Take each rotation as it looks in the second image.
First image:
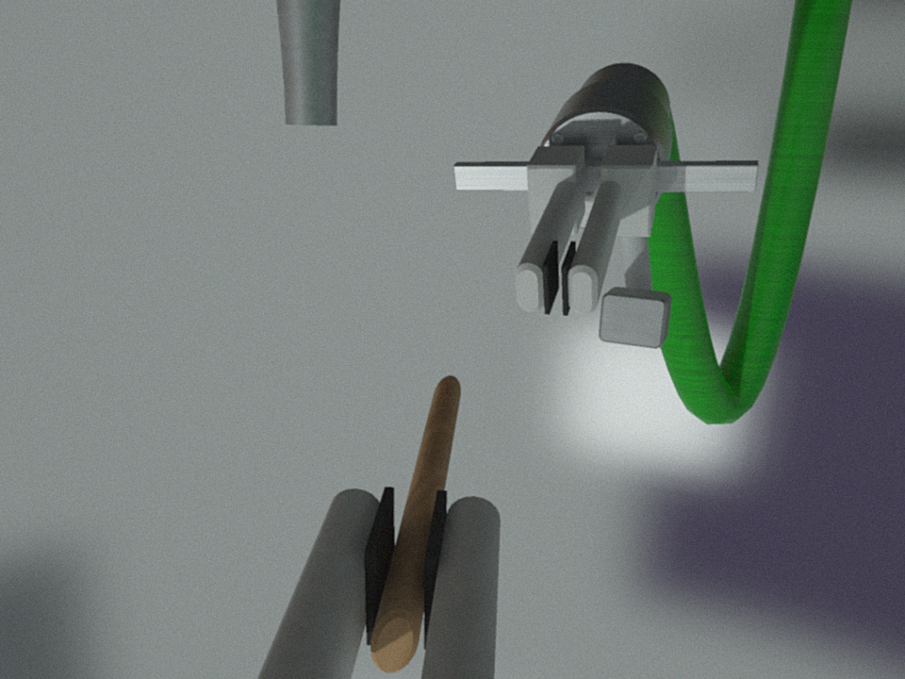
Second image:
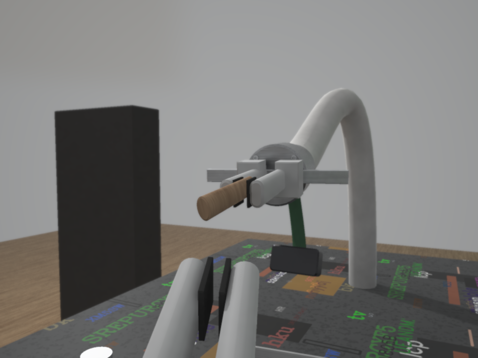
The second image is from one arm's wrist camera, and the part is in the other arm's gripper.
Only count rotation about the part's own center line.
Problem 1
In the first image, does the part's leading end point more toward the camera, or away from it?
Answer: away

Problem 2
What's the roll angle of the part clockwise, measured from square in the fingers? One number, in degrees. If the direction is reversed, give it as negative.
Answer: -13
